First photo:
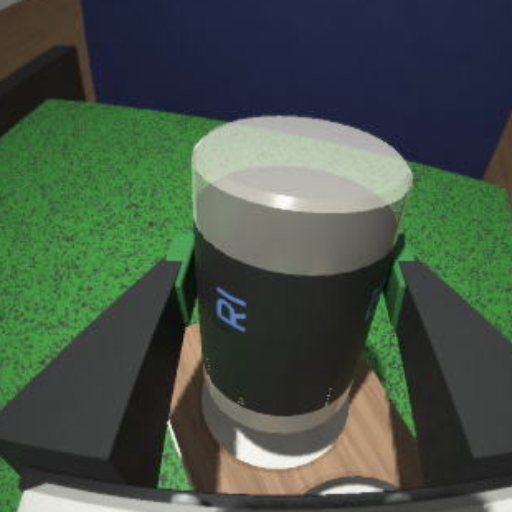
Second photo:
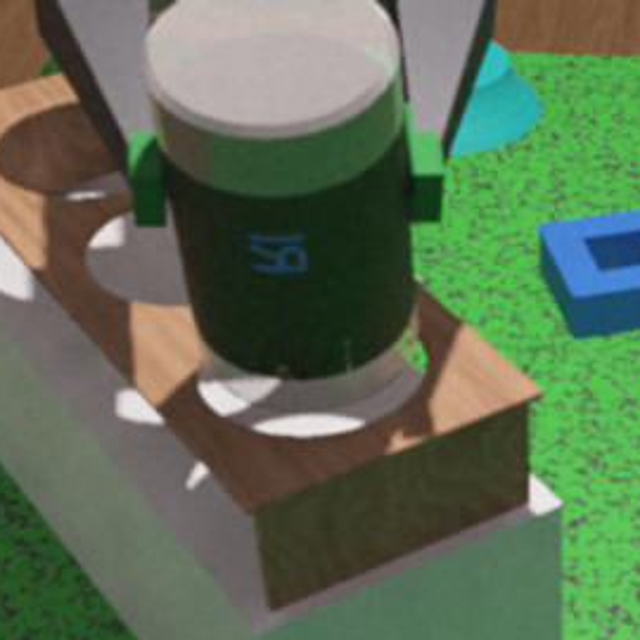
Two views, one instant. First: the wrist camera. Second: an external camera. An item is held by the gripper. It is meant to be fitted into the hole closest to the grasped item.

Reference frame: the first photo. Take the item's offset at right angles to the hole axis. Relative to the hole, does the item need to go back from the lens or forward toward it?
Forward toward the lens, 5 mm.
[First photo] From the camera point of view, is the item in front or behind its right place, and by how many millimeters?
Behind, 5 mm
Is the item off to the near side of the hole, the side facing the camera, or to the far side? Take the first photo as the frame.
far
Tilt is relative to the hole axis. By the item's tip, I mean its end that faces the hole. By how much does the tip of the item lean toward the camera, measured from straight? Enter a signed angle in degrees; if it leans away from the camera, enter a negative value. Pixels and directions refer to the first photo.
11°
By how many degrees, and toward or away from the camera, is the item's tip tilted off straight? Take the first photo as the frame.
11 degrees, toward the camera.
